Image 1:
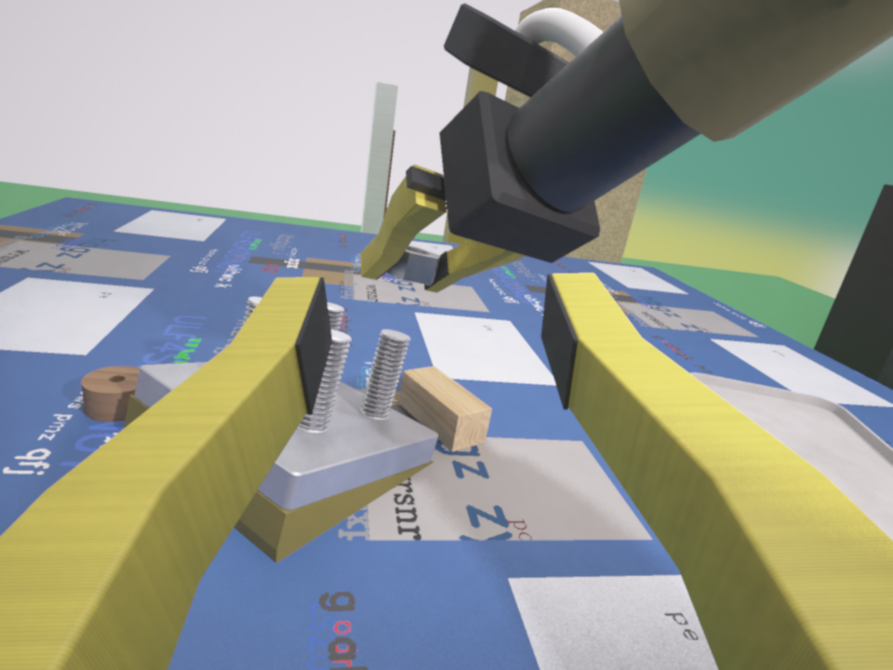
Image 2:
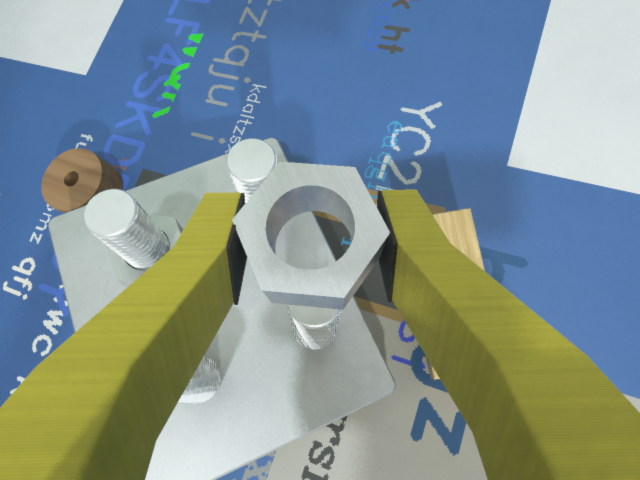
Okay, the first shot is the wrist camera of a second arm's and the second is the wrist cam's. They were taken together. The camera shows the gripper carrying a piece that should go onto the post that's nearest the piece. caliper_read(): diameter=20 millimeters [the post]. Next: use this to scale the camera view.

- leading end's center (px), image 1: (407, 276)
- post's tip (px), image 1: (395, 334)
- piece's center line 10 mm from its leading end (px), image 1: (411, 260)
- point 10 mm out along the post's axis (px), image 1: (400, 319)
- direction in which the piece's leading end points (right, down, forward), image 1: [-0.27, 0.93, 0.25]
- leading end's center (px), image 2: (313, 247)
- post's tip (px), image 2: (314, 298)
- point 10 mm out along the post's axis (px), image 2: (314, 291)
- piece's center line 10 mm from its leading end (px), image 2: (311, 235)
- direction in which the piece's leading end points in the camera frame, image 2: [0.04, 0.30, 0.95]
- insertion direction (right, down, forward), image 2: [-0.01, 0.36, 0.93]
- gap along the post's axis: 36.9 mm
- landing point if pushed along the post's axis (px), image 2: (314, 284)
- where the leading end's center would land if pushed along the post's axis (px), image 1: (392, 331)
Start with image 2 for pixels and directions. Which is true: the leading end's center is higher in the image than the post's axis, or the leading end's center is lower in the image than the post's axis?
higher
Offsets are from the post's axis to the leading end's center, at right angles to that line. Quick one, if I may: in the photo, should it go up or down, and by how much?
Down, 5.0 mm
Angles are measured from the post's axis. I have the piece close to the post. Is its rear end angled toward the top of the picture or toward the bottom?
Bottom
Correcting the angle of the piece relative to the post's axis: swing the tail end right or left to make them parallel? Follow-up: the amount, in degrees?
3° right
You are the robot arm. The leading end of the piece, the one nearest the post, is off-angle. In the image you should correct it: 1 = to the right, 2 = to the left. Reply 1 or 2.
2
